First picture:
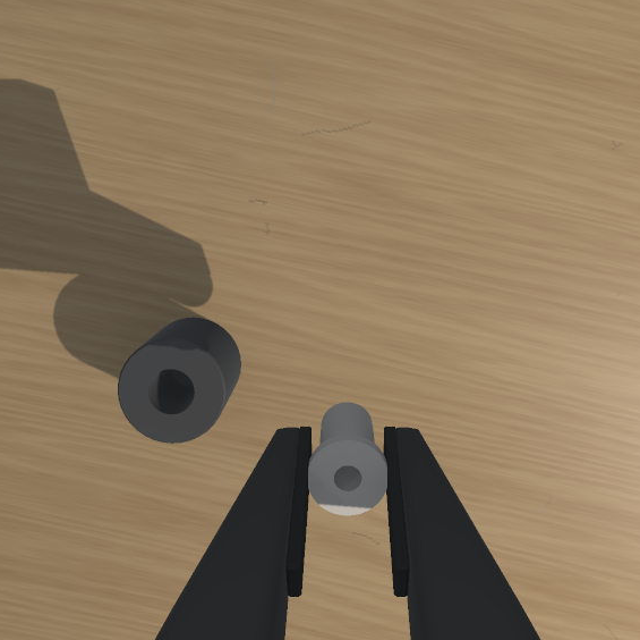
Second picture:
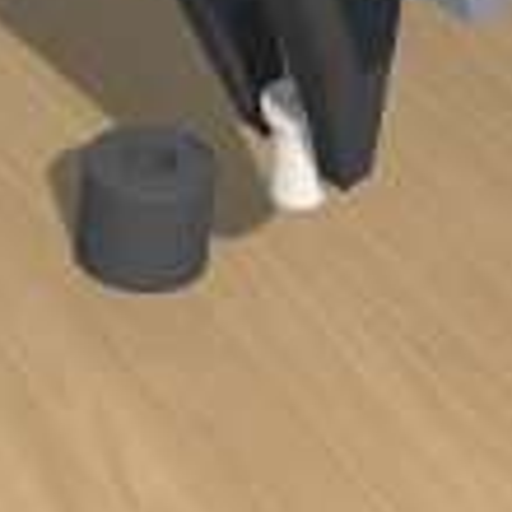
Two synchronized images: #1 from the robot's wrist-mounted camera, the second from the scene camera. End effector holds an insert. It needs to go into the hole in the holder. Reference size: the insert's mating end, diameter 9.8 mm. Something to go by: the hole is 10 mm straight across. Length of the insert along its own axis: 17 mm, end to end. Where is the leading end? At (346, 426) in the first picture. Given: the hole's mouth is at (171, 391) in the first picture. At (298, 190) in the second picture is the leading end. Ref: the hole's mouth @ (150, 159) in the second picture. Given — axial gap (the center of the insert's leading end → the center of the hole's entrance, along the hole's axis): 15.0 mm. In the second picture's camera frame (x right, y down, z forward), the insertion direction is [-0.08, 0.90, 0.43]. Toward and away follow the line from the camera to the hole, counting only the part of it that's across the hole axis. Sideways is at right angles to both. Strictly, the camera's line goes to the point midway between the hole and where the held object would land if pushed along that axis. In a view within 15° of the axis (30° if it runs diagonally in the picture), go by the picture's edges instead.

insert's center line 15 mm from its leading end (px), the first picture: (347, 470)
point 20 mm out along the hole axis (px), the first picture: (139, 431)
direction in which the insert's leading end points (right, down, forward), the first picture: [-0.01, -0.17, 0.99]
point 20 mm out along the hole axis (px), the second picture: (159, 57)
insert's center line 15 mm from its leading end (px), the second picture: (302, 111)
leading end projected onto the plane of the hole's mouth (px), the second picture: (288, 269)
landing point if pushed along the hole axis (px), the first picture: (346, 397)
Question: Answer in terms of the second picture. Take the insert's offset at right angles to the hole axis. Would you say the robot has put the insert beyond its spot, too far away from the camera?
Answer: No
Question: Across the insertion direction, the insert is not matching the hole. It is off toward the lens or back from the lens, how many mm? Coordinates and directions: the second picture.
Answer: Toward the lens, 28.2 mm.
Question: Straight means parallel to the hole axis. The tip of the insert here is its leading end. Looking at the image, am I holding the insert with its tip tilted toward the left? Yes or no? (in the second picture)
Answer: No
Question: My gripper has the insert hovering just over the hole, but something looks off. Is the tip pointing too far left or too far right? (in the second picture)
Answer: Too far right.
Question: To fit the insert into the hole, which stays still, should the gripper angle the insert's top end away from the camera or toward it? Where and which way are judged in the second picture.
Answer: Angle the top end 3 degrees away from the camera.
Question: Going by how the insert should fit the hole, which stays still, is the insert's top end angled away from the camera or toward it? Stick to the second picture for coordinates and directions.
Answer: The top end is angled 3 degrees toward the camera.
